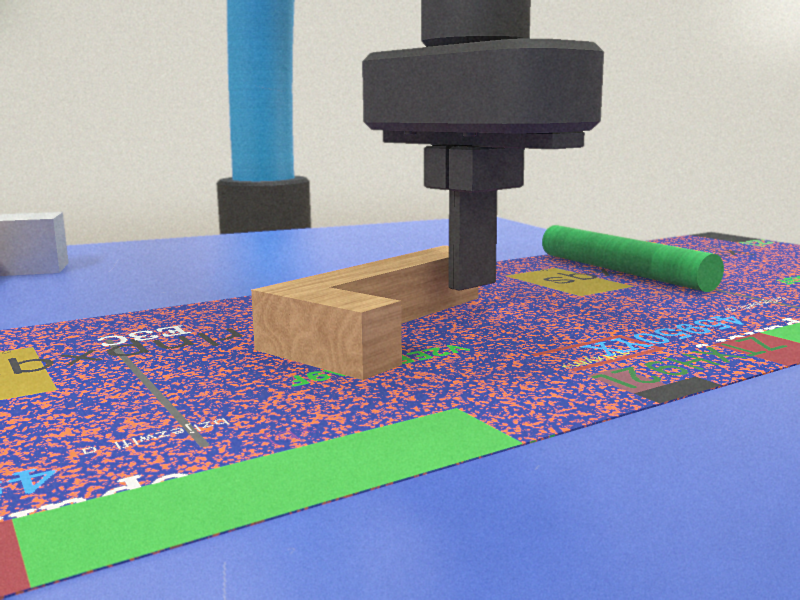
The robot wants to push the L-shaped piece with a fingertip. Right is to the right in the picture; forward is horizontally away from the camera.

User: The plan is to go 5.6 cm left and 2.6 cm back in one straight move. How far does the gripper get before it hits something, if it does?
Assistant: About 1.5 cm
